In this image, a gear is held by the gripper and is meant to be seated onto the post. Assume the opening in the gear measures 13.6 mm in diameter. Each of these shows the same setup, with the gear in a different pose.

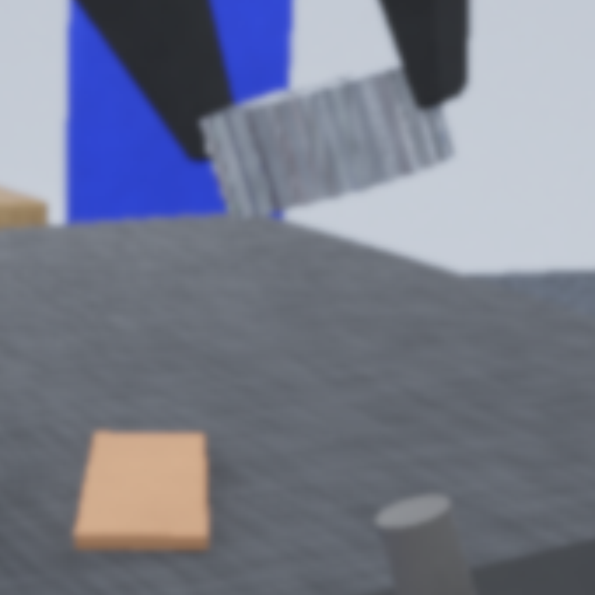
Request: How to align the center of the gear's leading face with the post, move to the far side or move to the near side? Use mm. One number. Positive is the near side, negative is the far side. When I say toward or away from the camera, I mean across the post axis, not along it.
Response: -2.0

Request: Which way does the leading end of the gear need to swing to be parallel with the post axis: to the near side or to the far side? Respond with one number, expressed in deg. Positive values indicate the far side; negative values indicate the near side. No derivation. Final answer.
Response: 0
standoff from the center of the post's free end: 57.5 mm

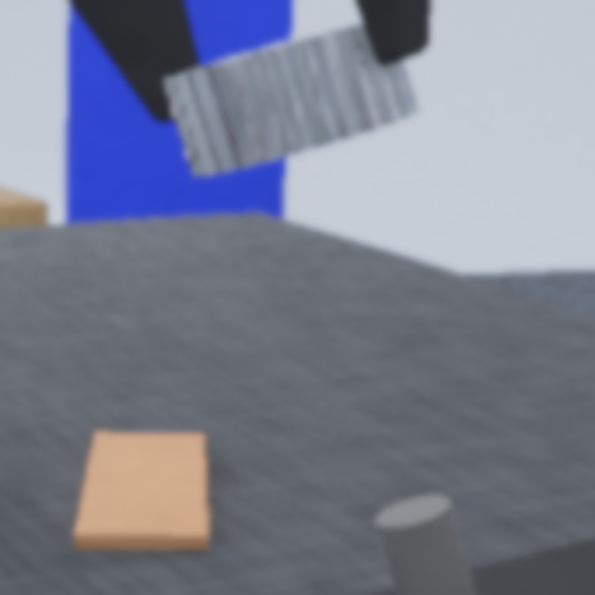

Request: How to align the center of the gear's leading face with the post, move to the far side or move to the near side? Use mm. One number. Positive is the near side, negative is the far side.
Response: 0.0

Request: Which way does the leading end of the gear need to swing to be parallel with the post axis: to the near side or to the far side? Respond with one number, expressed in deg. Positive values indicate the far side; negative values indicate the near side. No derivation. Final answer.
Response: 0
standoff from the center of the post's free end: 65.4 mm

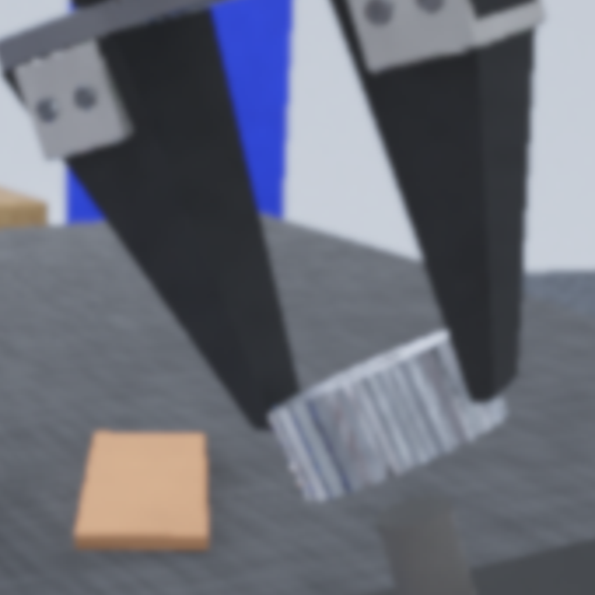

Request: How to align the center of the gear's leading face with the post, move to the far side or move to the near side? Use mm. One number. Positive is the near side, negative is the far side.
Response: 1.0

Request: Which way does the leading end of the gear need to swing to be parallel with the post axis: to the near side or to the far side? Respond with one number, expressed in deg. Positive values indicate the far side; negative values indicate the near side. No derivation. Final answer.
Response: 10
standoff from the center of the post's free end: 9.5 mm

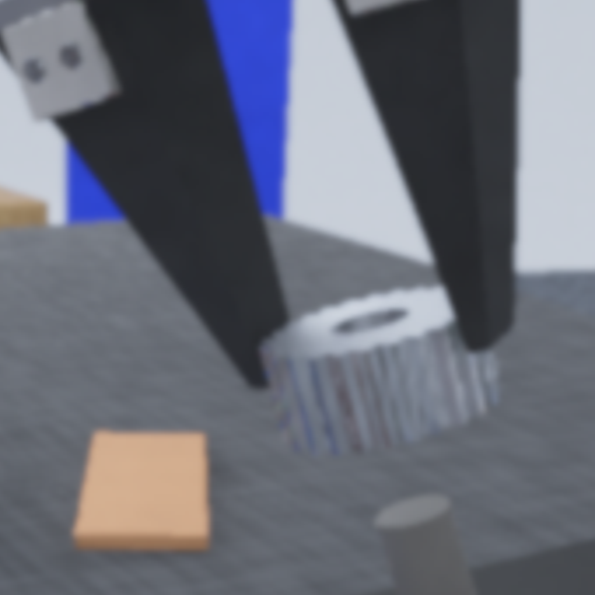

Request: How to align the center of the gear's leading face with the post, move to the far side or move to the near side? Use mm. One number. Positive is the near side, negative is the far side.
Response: 1.9

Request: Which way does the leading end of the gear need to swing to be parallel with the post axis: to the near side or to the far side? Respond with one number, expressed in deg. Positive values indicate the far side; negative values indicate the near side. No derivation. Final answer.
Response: -1
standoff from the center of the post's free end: 17.3 mm

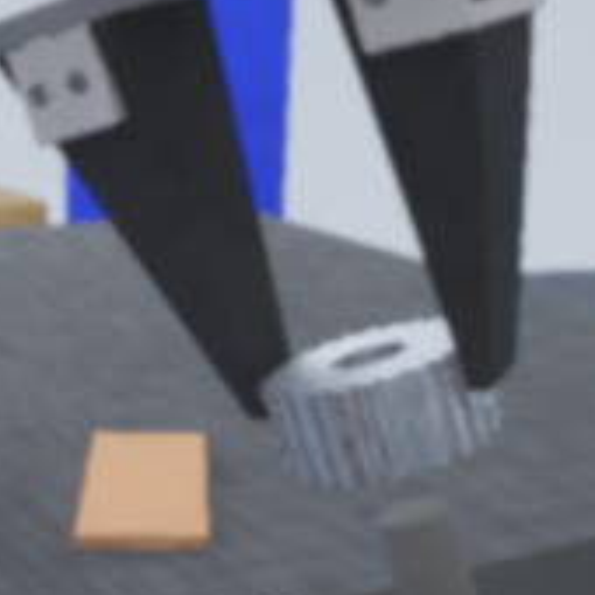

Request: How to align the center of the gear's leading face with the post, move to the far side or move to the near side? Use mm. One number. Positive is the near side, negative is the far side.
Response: 0.0

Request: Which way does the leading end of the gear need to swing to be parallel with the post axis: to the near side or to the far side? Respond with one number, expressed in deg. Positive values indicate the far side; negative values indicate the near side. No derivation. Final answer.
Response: 0
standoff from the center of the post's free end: 12.0 mm

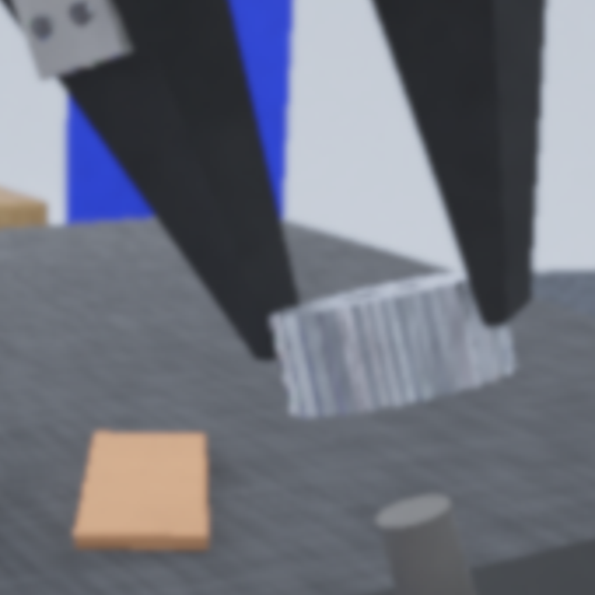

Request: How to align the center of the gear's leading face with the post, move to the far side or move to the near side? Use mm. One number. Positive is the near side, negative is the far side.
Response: -4.8

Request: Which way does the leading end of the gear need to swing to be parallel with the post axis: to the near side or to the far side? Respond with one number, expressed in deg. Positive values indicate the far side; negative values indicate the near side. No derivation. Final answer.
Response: 7
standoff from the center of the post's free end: 22.5 mm

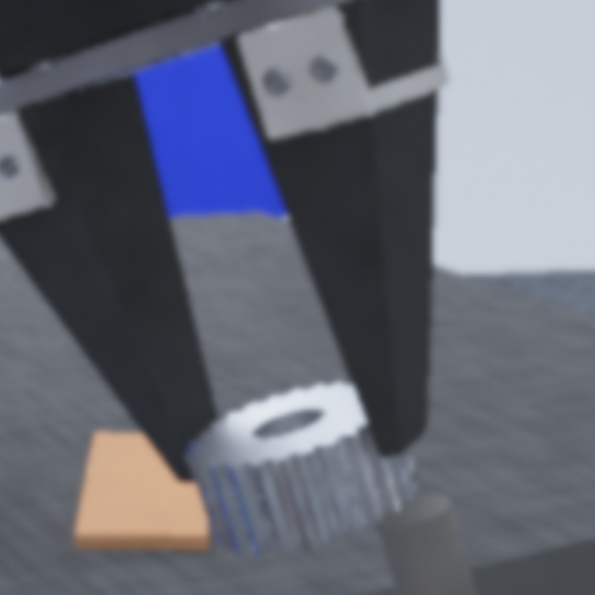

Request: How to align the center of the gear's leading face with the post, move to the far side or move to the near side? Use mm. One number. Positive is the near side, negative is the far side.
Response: 9.7

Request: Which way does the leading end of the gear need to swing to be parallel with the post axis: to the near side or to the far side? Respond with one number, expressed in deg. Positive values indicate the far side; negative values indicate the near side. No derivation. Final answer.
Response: -2
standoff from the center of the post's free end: 2.5 mm
